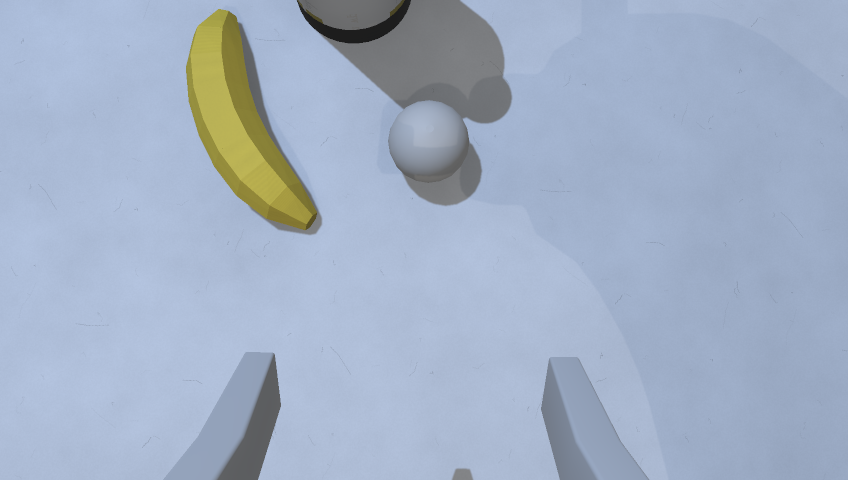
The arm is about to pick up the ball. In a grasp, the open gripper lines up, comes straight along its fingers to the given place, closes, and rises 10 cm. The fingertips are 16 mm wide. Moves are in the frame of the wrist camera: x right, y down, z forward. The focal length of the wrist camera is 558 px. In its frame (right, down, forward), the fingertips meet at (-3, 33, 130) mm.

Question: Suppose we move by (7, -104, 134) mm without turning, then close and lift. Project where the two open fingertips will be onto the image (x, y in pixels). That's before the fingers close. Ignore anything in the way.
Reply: (367, 88) and (498, 91)

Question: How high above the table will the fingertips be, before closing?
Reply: 41 mm

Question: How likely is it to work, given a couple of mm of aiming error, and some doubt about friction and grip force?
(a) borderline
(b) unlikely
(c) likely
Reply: b
